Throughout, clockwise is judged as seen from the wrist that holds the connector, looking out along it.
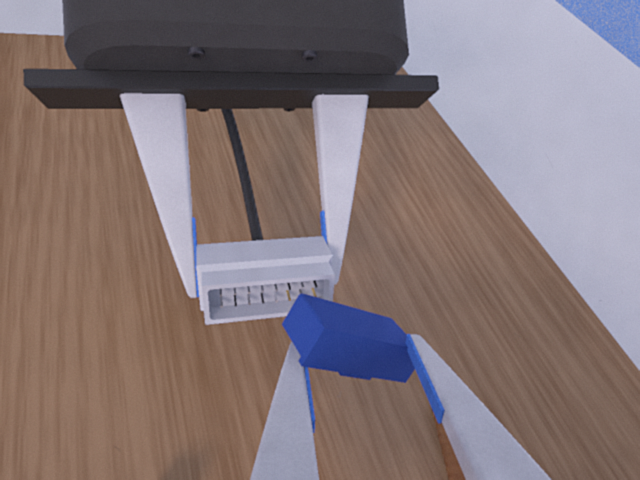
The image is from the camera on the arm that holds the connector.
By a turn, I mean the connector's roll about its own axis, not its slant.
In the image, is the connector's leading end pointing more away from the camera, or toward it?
away
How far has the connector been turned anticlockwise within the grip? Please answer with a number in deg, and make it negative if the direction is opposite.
-29
